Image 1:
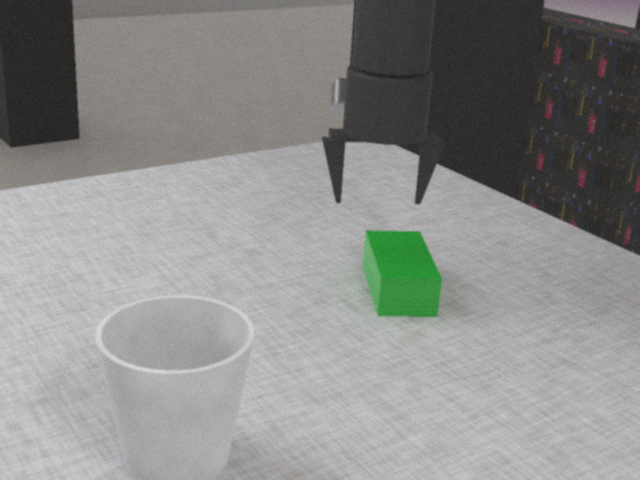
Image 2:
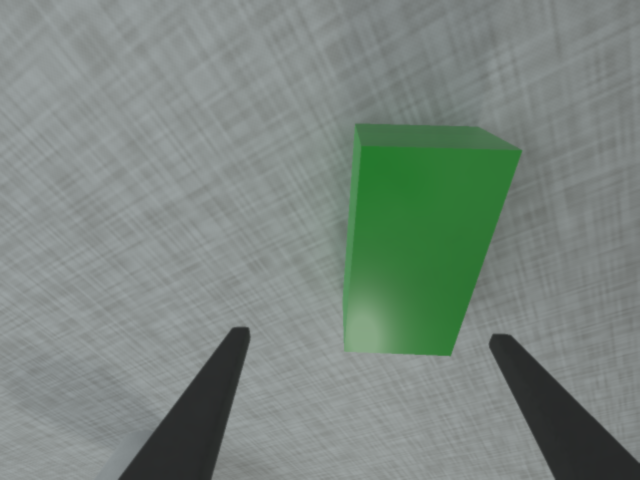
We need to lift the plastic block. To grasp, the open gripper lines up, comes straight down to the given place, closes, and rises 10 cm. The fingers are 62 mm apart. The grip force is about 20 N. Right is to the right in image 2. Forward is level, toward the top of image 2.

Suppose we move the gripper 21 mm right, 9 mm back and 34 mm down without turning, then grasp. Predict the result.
The fingers miss it, and close on air.

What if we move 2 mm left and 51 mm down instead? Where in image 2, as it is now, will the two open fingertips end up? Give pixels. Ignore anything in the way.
(274, 234) and (430, 237)

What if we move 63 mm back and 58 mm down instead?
(289, 333) and (408, 336)
